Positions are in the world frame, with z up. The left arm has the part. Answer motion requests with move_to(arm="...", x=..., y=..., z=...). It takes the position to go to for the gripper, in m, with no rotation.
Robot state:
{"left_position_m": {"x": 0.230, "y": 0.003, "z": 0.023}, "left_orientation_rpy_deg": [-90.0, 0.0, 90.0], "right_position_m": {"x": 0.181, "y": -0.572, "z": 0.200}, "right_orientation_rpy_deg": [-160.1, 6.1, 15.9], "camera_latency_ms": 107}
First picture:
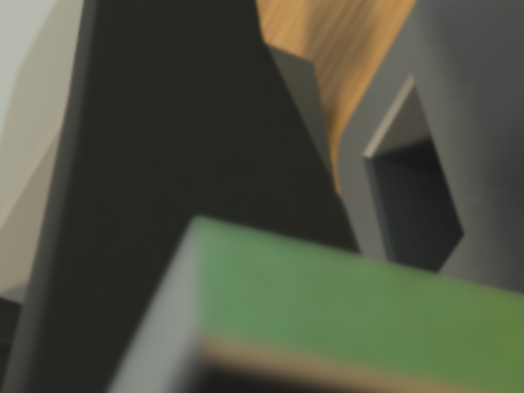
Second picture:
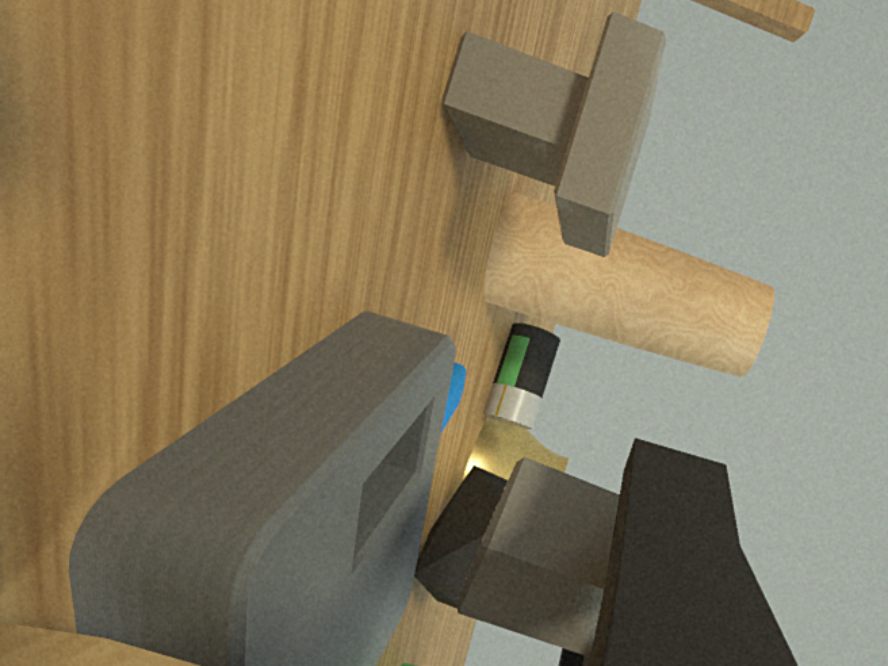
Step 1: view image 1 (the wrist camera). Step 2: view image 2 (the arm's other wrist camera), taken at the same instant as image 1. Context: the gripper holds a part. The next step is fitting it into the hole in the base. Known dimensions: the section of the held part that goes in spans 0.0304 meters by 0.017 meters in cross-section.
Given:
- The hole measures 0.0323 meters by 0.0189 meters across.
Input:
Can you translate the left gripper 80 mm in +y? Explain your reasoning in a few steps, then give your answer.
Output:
Now at {"x": 0.230, "y": 0.003, "z": 0.023}
Move by {"x": 0.000, "y": 0.080, "z": 0.000}
x: 0.230 + 0.000 = 0.230
y: 0.003 + 0.080 = 0.083
z: 0.023 + 0.000 = 0.023
Answer: move_to(arm="left", x=0.230, y=0.083, z=0.023)
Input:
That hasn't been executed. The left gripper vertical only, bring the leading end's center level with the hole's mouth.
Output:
move_to(arm="left", x=0.230, y=0.003, z=0.003)
